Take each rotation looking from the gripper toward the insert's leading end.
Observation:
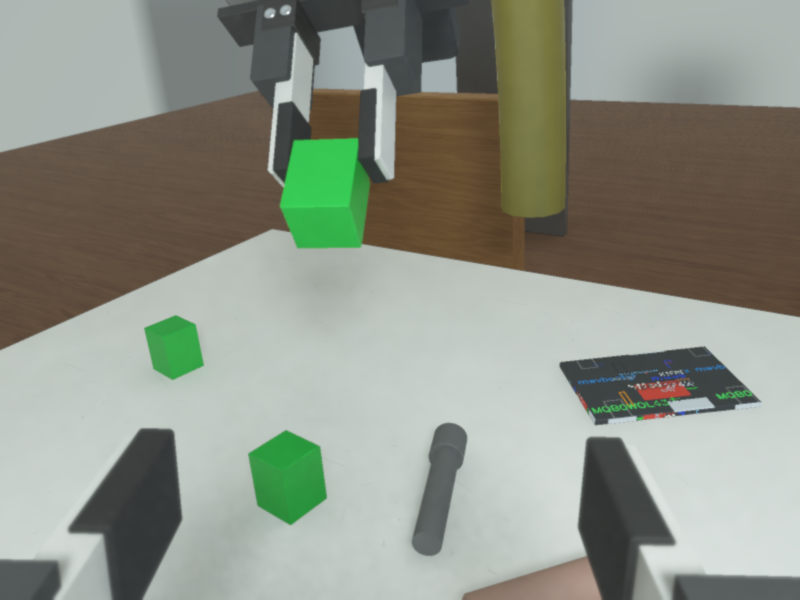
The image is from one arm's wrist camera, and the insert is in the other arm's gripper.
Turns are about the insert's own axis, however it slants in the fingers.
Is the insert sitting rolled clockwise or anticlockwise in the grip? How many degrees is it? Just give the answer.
8° anticlockwise
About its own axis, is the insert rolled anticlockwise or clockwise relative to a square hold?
anticlockwise
